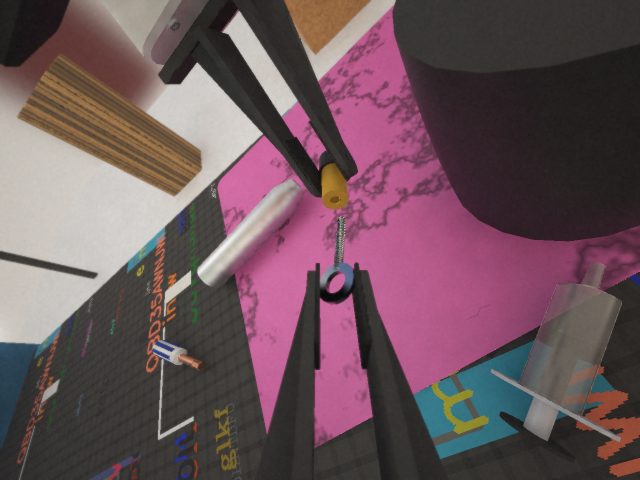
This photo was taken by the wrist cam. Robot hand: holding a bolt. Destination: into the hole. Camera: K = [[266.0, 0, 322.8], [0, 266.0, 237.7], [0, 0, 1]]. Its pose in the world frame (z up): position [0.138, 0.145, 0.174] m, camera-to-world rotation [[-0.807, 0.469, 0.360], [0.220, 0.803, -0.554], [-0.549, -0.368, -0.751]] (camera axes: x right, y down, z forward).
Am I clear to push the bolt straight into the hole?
Not yet. Tilt the bolt's tail end 6.5 deg right, pivoting on its tip. Shift the bolt 3 mm left and 1 mm towards the camera. Then slide it straight in.
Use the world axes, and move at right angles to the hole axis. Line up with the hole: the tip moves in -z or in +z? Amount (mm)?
+z, 2 mm
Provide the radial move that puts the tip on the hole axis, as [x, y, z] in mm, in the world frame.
[1.7, -0.6, 2.1]
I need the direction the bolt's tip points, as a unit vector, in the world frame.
[-0.23, -0.95, -0.23]
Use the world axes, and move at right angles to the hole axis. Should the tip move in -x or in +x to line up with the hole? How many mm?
+x, 2 mm
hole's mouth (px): (335, 200)
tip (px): (341, 218)
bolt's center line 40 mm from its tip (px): (335, 296)
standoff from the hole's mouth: 12 mm
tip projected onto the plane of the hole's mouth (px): (340, 201)
